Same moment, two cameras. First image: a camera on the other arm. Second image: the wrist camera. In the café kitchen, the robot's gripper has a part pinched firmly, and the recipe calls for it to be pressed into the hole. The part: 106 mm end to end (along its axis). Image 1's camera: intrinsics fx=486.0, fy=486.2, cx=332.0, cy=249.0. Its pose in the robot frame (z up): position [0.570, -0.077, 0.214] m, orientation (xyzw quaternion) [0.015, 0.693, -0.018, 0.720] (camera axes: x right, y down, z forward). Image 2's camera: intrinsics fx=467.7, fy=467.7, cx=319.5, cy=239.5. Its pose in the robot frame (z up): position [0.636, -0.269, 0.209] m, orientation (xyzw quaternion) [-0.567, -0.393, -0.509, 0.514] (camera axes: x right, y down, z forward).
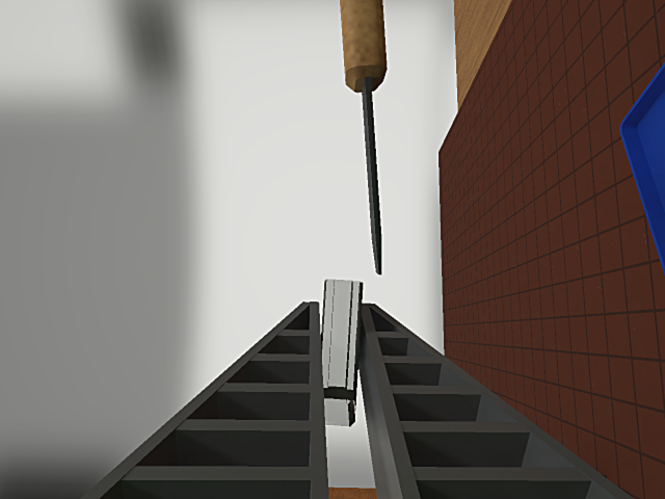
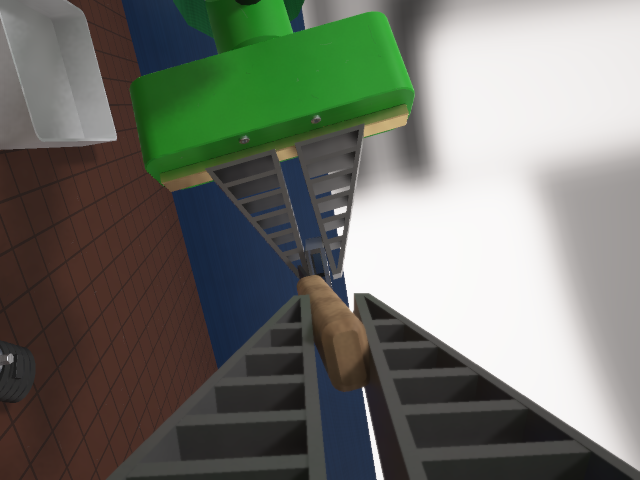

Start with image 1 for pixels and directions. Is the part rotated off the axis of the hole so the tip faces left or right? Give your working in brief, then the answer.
Tip at [378, 273]
50 mm back along its center line: [364, 57]
If it were straight, that would be at [390, 63]
The difference has a component of 27.0 px left
At about 4.28 px/mm, that's 27.0 / 4.28 = 6.3 mm
Its back end leans asin(6.3 / 50) = 7° that way, so its tip points right
Final answer: right
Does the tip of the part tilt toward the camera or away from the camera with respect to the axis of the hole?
away
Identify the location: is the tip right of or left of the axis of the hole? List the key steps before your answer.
Tip at [378, 273], hole at [343, 280]
Gap along the axis ≈ 2.1 mm
Pushed straight in, it lands at [378, 282]
Its miss has a component of 34.8 px right
Scale that way ≈ 4.3 px/mm
Offset = 34.8 / 4.3 = 8.1 mm
Final answer: right
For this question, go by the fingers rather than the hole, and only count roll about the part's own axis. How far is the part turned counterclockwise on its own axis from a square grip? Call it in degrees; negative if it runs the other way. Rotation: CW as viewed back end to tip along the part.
11
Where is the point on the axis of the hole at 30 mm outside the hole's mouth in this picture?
[351, 152]
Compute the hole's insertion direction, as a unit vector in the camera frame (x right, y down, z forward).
[-0.06, 1.00, -0.04]
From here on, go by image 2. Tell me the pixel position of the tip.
[300, 276]
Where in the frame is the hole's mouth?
[318, 270]
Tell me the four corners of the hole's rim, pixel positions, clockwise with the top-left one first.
[310, 254], [320, 252], [327, 286], [317, 288]
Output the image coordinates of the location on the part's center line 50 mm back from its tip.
[315, 301]
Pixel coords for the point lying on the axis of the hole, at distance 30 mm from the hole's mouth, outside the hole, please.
[320, 290]
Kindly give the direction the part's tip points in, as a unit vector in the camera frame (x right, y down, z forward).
[-0.13, -0.07, 0.99]
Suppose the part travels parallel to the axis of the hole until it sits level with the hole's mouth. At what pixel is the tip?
[300, 275]
